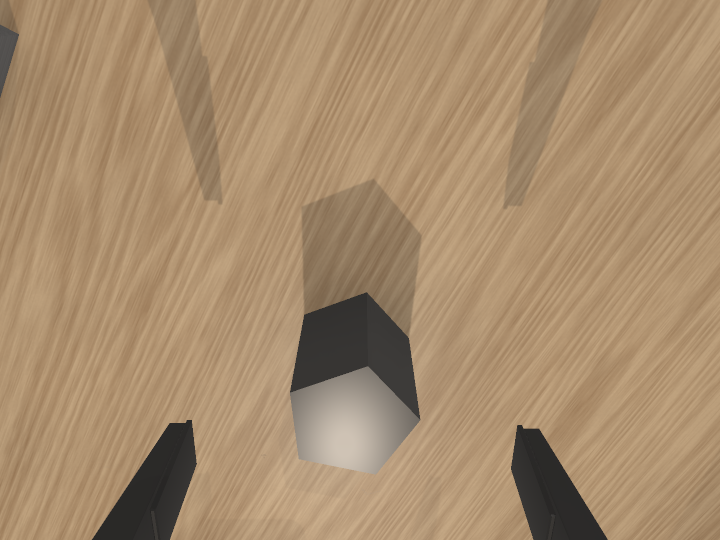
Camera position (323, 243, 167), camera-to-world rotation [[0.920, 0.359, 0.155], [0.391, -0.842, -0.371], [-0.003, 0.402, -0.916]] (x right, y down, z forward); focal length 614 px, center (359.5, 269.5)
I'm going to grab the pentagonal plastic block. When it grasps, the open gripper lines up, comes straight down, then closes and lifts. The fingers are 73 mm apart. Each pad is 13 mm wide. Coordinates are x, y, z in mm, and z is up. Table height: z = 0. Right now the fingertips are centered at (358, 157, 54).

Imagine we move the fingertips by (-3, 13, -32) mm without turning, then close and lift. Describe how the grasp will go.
It slips out as the fingers close.

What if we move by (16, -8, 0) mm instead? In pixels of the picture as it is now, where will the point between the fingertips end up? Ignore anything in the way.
(401, 490)

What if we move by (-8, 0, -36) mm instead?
(328, 349)

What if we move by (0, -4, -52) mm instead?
(350, 342)

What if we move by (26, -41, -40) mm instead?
(380, 481)

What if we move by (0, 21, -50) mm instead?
(384, 277)
